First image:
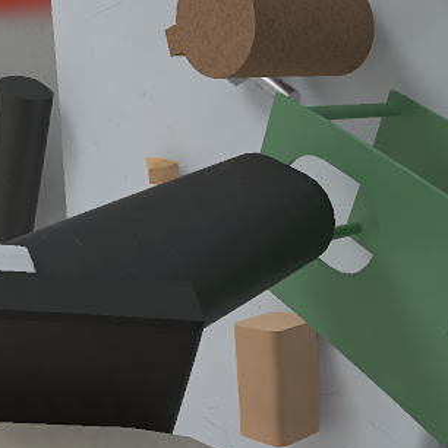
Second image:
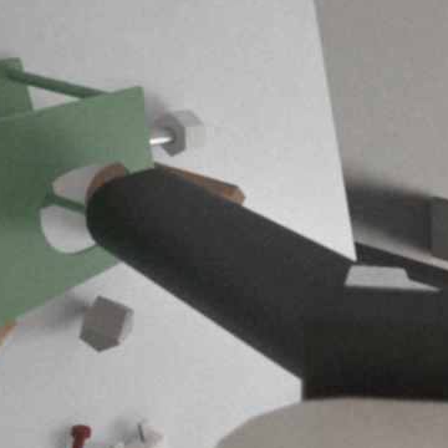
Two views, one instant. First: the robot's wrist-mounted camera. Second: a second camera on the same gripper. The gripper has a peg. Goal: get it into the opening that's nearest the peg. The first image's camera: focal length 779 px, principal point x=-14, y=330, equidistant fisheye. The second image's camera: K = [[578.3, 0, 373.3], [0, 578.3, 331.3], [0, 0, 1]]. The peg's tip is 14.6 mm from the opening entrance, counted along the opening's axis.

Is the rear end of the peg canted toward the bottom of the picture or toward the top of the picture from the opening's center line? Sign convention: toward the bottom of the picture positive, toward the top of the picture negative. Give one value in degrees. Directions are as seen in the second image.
+8
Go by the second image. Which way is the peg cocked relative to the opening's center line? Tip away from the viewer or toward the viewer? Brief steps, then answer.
If it were straight, the peg would be seen about 47° from end-on
It's seen about 36° from end-on
Its rear end leans 47 - 36 = 11° toward the viewer, so its tip points away from the viewer
Final answer: away
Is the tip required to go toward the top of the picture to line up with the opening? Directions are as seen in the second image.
no
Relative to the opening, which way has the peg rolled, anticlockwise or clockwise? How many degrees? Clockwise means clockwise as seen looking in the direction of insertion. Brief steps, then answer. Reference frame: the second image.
Across its tip, its midline runs from x=132, y=172 to x=146, y=244
Matched to the opening, that would run from x=133, y=172 to x=145, y=244
So it's rolled about 1° anticlockwise
Final answer: 1 deg anticlockwise
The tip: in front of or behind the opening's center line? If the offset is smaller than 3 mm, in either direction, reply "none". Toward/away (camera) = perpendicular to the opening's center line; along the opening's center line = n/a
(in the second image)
behind
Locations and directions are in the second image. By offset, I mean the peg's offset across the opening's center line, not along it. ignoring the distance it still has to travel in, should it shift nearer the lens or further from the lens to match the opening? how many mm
nearer the lens, 6.4 mm
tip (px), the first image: x=275, y=207
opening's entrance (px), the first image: x=324, y=214
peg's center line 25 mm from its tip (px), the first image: x=230, y=229
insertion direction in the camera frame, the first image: [0.89, -0.22, 0.39]
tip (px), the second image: x=139, y=210
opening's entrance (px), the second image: x=93, y=207
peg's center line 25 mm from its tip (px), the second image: x=180, y=233
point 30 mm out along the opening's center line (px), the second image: x=157, y=228
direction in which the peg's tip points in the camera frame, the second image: [-0.76, -0.42, 0.49]
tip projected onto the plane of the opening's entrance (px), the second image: x=109, y=200
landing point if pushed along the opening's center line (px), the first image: x=307, y=201
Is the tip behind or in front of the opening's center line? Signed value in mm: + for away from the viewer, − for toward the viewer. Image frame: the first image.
+6.2
